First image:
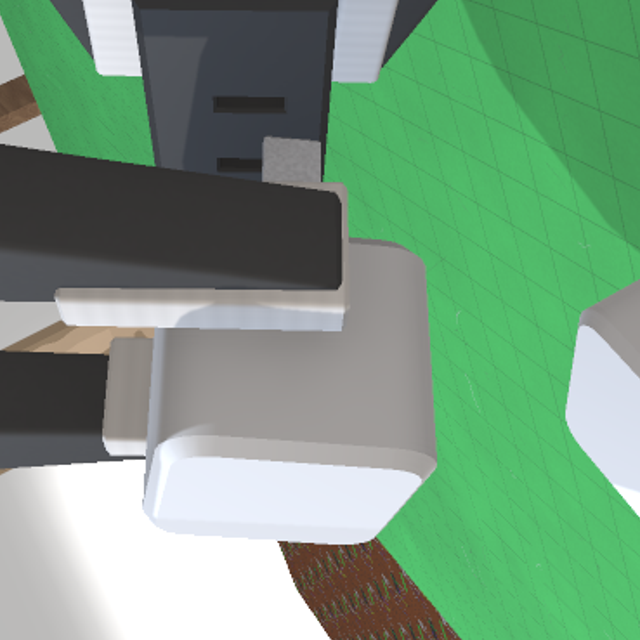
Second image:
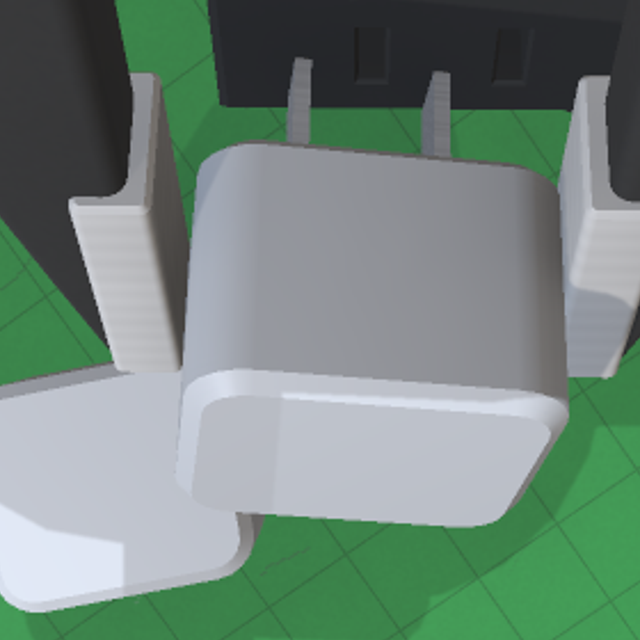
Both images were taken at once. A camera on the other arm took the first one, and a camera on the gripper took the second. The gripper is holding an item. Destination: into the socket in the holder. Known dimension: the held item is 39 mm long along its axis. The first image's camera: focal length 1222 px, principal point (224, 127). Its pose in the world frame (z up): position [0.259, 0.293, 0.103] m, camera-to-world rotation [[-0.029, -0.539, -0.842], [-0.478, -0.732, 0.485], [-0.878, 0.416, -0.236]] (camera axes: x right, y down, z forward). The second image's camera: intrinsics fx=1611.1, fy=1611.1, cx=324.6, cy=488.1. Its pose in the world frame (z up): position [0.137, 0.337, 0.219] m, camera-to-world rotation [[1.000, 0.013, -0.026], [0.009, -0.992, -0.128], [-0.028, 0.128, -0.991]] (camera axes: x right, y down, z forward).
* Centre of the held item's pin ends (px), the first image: (282, 168)
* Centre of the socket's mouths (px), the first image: (250, 136)
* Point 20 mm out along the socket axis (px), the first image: (246, 300)
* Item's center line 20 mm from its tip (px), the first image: (281, 328)
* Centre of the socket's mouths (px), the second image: (442, 57)
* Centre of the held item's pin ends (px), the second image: (367, 83)
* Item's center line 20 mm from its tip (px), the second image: (365, 270)
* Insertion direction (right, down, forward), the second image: [0.02, -0.92, 0.39]
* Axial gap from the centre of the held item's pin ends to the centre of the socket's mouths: 0 mm
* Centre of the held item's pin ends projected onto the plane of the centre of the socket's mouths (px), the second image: (367, 82)
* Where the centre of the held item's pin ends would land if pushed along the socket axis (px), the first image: (282, 167)

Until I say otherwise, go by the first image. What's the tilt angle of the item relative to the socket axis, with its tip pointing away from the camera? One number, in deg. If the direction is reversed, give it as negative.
0

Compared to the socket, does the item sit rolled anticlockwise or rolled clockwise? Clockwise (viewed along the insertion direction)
Clockwise

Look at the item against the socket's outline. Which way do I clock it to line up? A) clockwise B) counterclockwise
B

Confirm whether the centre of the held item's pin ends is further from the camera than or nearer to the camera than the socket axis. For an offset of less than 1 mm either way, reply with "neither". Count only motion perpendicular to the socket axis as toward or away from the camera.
Further

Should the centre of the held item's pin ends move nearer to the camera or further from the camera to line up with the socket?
Nearer

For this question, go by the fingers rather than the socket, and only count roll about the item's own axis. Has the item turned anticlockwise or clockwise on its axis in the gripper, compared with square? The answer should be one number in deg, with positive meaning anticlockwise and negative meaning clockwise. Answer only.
-8

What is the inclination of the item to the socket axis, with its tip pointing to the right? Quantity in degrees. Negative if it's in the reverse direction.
0

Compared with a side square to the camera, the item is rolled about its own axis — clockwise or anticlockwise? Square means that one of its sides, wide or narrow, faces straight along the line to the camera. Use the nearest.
Clockwise
